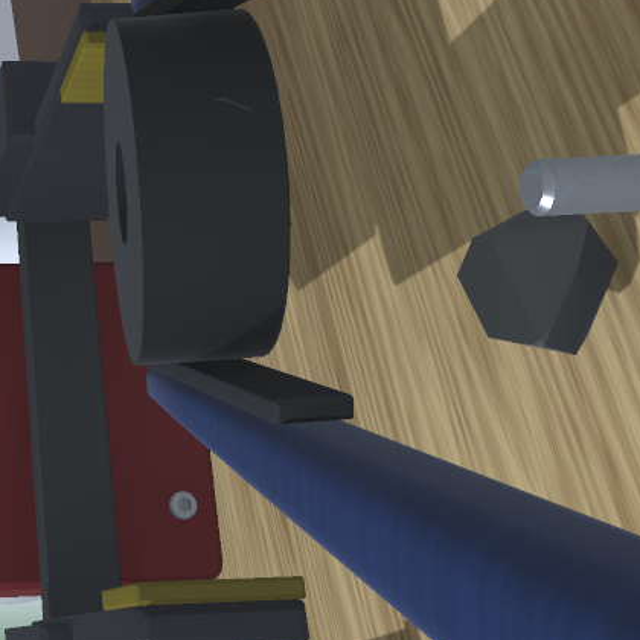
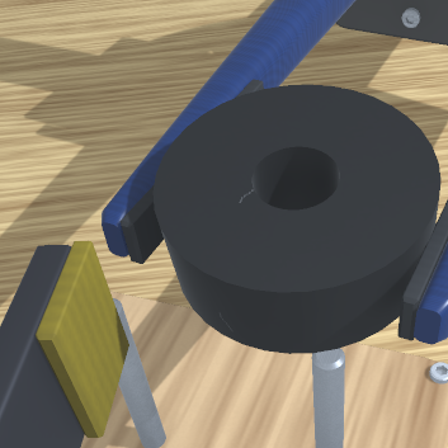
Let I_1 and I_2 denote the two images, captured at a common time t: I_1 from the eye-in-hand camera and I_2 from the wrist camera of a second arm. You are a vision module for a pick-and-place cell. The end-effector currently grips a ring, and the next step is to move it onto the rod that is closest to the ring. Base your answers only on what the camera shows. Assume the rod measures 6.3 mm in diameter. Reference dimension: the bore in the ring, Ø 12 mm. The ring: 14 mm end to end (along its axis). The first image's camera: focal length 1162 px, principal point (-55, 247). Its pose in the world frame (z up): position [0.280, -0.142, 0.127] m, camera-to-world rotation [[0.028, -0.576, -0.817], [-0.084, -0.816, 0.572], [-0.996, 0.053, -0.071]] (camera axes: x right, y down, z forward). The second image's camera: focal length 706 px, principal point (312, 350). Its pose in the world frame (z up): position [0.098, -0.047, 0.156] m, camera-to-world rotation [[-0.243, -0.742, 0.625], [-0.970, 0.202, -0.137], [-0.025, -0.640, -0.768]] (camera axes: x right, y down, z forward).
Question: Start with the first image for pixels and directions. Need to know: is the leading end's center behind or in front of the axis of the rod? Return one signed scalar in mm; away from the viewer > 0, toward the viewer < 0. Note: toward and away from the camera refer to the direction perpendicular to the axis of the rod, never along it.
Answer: 4.7

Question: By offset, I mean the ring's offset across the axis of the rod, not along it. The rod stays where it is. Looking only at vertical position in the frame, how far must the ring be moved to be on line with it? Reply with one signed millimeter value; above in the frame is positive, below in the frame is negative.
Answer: -2.1 mm

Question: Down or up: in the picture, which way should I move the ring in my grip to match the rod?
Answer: down

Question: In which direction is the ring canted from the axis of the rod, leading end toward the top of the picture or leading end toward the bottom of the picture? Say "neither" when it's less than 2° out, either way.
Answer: neither

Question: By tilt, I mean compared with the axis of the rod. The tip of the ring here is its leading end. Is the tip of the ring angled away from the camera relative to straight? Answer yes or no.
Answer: no

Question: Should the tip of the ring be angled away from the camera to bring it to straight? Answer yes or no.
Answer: yes
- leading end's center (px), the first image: (249, 183)
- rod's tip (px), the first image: (530, 188)
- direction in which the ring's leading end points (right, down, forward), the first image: [1.00, -0.07, -0.06]
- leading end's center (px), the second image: (302, 246)
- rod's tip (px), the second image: (328, 354)
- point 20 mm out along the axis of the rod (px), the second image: (327, 278)
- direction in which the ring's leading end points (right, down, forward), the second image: [0.05, 0.53, 0.85]
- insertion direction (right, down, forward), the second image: [0.02, 0.64, 0.77]
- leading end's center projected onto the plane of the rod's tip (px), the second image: (308, 369)
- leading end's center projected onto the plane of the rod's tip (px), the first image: (506, 170)
